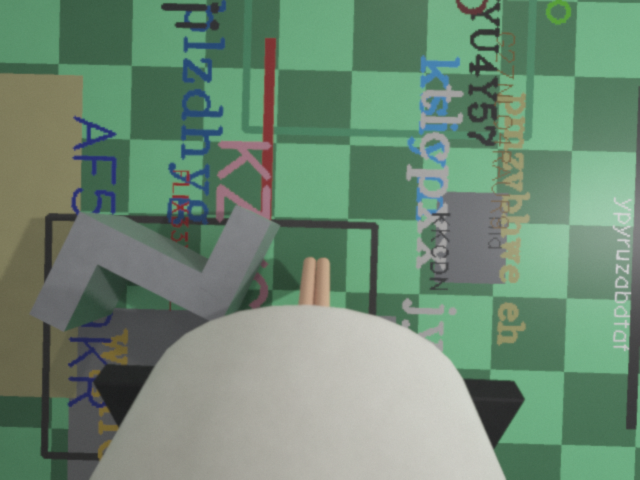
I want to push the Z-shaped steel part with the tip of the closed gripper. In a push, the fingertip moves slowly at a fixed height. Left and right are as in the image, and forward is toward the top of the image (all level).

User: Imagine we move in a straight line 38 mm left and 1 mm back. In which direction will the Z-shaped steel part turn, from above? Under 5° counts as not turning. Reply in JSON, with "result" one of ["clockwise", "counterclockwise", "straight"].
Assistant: {"result": "straight"}

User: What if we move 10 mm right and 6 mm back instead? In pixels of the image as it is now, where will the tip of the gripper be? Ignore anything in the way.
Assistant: (338, 287)

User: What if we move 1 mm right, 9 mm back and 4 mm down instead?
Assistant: (318, 292)
